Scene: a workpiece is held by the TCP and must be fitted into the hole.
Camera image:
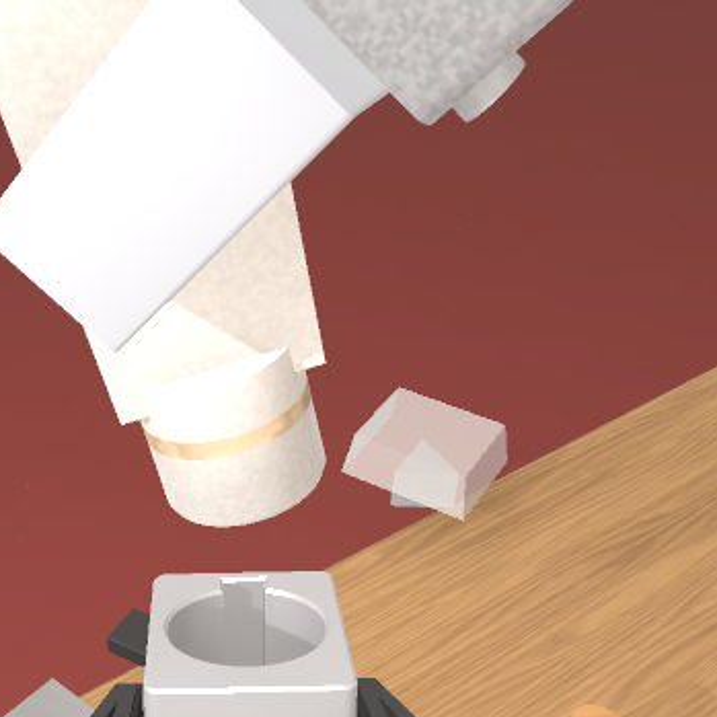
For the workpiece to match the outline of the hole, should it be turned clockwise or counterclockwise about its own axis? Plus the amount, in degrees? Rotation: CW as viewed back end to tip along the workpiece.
6.7° clockwise
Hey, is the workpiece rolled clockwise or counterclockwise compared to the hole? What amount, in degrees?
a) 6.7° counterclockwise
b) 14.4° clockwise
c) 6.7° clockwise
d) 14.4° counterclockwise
a
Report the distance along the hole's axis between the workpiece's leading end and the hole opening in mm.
18.2 mm
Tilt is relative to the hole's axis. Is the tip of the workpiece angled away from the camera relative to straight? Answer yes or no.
yes
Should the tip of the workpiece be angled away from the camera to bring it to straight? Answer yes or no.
no
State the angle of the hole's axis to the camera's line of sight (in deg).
61.7
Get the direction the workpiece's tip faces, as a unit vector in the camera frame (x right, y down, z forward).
[0.25, 0.81, 0.53]
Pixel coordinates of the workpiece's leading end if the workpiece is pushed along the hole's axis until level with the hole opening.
[248, 624]
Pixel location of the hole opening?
[246, 624]
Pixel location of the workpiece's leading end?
[246, 479]
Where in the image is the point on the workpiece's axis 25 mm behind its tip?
[187, 275]
